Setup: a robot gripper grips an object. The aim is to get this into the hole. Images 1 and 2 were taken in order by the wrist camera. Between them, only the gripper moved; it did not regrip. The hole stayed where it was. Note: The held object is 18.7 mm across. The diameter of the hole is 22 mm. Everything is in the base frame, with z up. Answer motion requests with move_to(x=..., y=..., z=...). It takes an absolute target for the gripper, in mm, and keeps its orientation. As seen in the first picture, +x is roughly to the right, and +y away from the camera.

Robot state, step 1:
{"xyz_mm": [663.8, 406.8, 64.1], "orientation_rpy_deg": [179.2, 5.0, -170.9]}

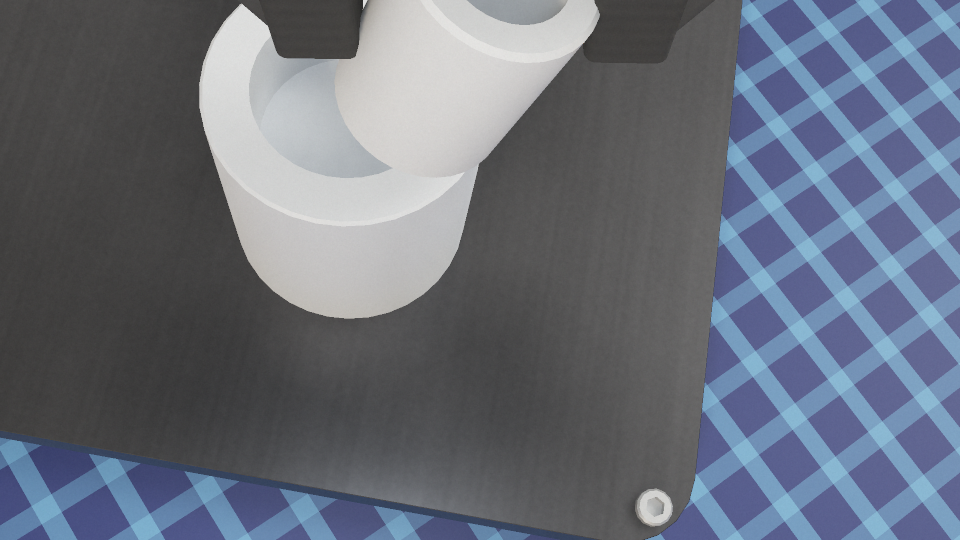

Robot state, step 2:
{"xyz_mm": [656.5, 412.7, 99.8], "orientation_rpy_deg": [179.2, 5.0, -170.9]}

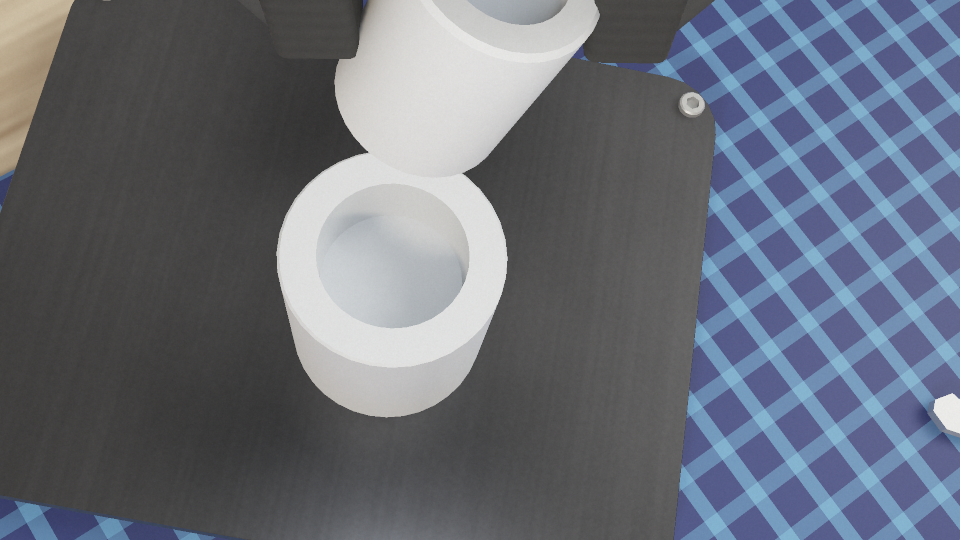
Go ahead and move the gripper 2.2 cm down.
move_to(x=656.5, y=412.7, z=77.8)
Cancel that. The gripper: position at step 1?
[663.8, 406.8, 64.1]
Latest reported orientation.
[179.2, 5.0, -170.9]
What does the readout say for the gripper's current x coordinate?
656.5 mm
